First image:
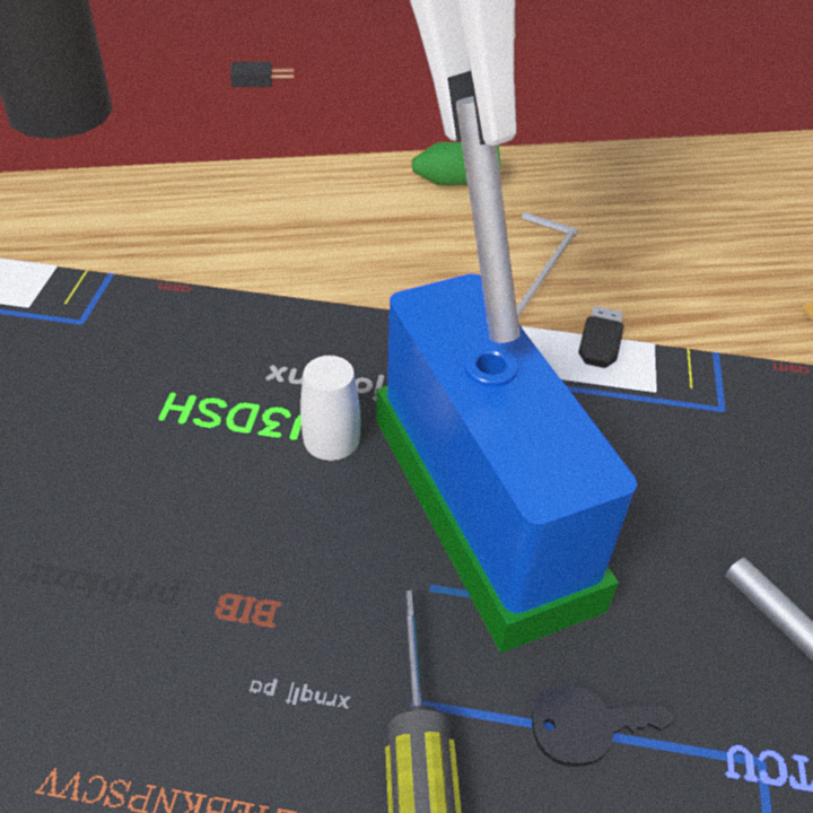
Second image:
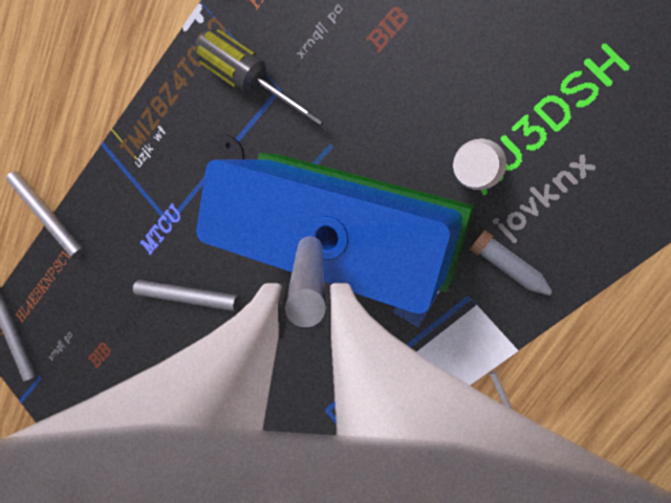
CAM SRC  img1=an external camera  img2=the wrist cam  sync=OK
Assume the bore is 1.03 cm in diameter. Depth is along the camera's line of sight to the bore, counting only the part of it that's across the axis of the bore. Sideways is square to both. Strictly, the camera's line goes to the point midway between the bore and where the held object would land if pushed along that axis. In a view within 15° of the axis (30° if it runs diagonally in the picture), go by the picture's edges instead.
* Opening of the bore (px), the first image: [491, 362]
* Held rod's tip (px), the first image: [504, 335]
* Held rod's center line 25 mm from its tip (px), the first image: [495, 264]
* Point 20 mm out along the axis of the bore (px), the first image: [497, 318]
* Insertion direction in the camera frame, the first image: [-0.03, 0.68, 0.73]
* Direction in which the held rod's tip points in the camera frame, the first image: [0.17, 0.86, 0.48]
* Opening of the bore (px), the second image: [326, 238]
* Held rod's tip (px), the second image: [310, 248]
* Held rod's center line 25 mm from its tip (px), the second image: [308, 262]
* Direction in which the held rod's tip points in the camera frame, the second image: [-0.03, -0.20, 0.98]
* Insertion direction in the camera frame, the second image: [0.34, -0.17, 0.93]
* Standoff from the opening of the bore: 13 mm
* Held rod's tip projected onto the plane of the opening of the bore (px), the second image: [321, 243]
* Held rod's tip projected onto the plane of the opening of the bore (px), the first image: [500, 363]

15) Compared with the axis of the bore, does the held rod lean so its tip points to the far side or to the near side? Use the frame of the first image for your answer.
Near side

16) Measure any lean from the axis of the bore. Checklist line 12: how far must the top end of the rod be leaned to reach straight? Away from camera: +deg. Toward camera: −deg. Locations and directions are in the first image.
-16°

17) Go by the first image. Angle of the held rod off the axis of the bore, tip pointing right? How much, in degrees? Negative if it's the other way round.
+15

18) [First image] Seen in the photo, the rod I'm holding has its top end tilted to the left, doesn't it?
Yes
